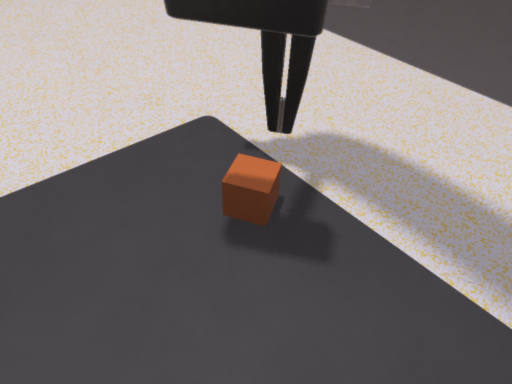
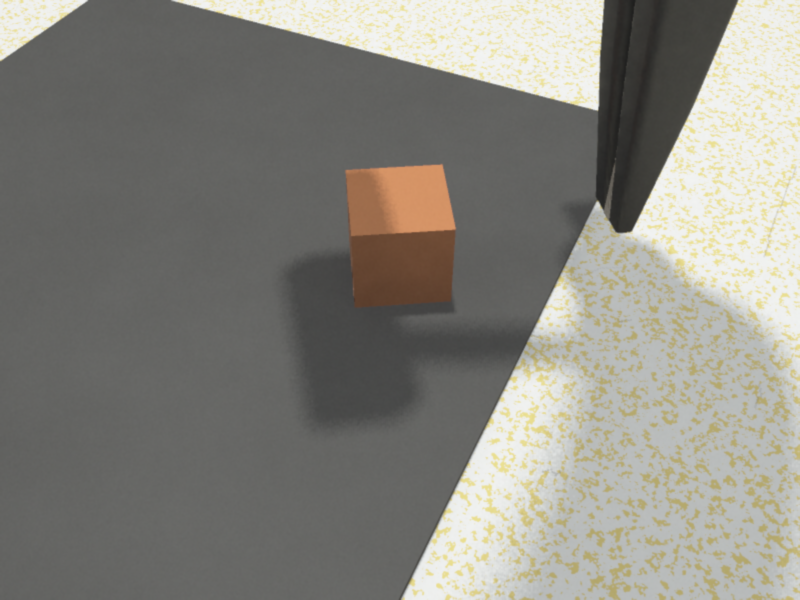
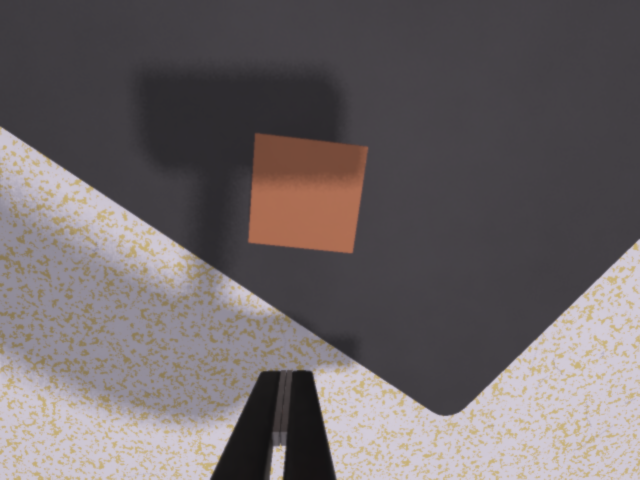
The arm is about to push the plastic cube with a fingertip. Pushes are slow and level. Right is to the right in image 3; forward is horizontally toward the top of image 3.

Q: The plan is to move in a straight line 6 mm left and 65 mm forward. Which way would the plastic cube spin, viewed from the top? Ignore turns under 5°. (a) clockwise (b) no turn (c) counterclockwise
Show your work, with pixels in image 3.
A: The push goes from (286, 375) to (263, 203).
In image 3, it goes mostly up.
The center of mass is at (307, 188).
The push's line passes left of the center of mass.
Pushing up, left of the center of mass, turns it clockwise.
Answer: a

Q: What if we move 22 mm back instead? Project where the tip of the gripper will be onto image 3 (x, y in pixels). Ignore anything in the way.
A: (288, 422)

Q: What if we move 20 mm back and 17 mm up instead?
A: (285, 455)
